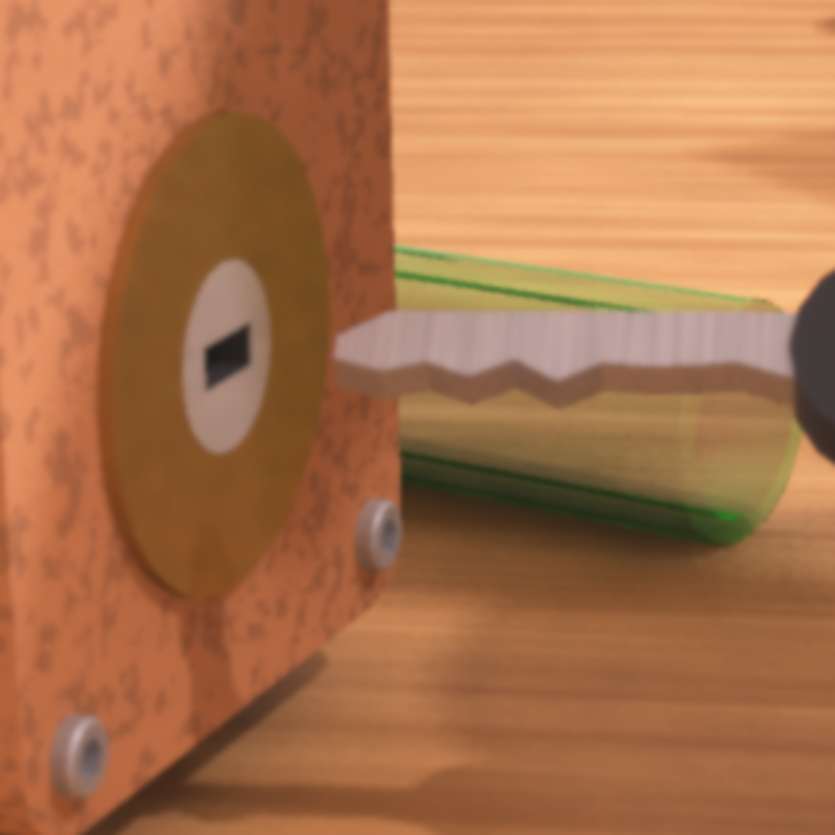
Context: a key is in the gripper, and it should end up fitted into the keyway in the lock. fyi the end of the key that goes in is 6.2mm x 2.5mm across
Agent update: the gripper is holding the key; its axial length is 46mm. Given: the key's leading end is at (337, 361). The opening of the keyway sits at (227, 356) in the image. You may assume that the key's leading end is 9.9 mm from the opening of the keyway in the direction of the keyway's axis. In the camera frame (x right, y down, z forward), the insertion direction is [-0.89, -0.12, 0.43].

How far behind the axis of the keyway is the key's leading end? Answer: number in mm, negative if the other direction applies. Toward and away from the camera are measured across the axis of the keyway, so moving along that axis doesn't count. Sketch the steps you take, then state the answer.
Leading end at (337, 361), keyway at (227, 356)
Gap along the axis ≈ 9.9 mm
Pushed straight in, it lands at (192, 347)
Its miss has a component of 36.0 px toward the viewer
Scale that way ≈ 7.07 px/mm
Offset = 36.0 / 7.07 = 5.1 mm
=> -5.1
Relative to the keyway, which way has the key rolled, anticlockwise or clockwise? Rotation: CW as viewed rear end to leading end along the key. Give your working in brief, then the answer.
Across its leading end, its midline runs from (335, 346) to (339, 376)
Matched to the keyway, that would run from (336, 341) to (338, 381)
So it's rolled about 29° anticlockwise
=> anticlockwise
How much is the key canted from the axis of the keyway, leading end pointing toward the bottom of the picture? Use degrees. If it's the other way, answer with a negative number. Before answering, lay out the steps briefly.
Leading end at (337, 361)
20 mm back along its center line: (669, 363)
If it were straight, that would be at (649, 392)
The difference has a component of 31.1 px toward the top of the picture
At about 17.01 px/mm, that's 31.1 / 17.01 = 1.8 mm
Its rear end leans asin(1.8 / 20) = 5° that way, so its leading end points toward the bottom of the picture
=> 5
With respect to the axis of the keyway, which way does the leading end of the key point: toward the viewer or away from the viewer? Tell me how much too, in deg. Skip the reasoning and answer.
16° toward
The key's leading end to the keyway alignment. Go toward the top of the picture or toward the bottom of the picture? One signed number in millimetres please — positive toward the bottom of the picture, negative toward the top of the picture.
0.4
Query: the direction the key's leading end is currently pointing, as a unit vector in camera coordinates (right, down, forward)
[-0.98, -0.02, 0.18]
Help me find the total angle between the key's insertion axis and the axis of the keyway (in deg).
17
